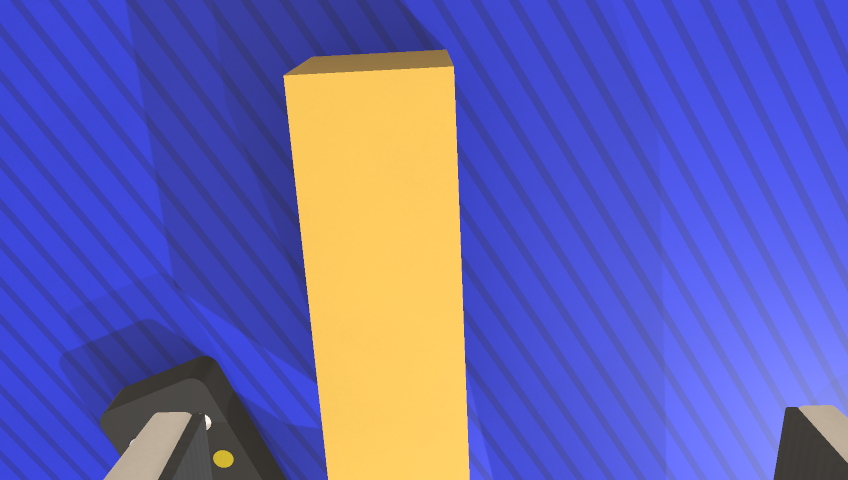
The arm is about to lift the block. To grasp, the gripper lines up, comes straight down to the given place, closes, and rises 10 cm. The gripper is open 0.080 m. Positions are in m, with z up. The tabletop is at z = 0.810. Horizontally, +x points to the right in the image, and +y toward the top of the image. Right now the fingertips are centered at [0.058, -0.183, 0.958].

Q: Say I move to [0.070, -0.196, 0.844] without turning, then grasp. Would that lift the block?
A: No.

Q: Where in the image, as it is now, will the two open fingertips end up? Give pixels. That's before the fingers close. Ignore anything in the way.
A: [359, 275] and [633, 272]

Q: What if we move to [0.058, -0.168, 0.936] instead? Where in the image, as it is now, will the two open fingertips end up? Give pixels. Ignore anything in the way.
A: [239, 319] and [728, 314]

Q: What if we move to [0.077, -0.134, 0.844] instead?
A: [378, 56] and [678, 54]

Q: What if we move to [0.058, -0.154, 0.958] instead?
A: [193, 291] and [806, 285]
